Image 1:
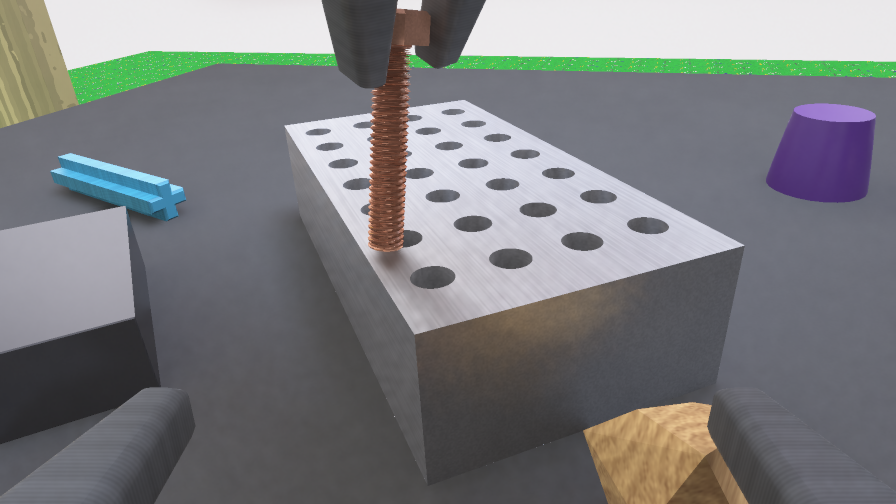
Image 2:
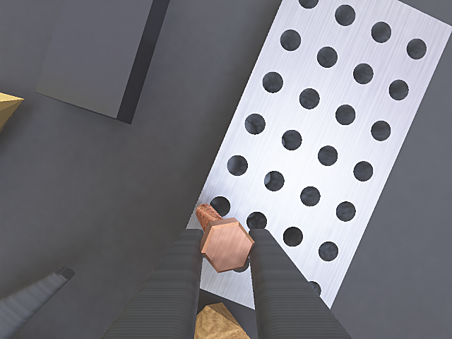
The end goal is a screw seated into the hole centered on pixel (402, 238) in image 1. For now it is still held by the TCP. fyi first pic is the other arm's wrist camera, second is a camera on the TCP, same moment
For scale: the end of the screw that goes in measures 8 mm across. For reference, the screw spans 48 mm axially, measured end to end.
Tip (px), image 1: [385, 246]
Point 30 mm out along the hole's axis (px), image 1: [390, 108]
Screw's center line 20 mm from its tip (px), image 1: [388, 155]
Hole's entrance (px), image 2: [220, 206]
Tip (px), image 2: [204, 212]
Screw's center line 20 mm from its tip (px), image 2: [212, 222]
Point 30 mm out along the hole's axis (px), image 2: [222, 222]
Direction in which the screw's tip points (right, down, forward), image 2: [-0.21, -0.04, 0.98]
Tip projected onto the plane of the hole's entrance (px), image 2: [204, 211]
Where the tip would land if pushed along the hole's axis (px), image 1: [386, 251]
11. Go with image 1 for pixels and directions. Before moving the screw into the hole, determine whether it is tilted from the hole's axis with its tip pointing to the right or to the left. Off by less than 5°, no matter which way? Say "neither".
Left
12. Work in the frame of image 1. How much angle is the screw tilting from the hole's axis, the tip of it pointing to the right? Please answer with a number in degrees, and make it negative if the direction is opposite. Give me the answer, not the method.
-7
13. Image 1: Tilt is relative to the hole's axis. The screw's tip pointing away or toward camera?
toward
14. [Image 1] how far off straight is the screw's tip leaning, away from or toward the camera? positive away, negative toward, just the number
-6°
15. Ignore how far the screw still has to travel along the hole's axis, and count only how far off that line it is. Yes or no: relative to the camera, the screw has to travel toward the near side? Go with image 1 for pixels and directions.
No
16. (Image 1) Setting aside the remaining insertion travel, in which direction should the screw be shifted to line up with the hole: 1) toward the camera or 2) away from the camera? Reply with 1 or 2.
2
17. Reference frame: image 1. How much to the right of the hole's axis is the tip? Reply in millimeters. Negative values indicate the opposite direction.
-4
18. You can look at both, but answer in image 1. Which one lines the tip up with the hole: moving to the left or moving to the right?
Right
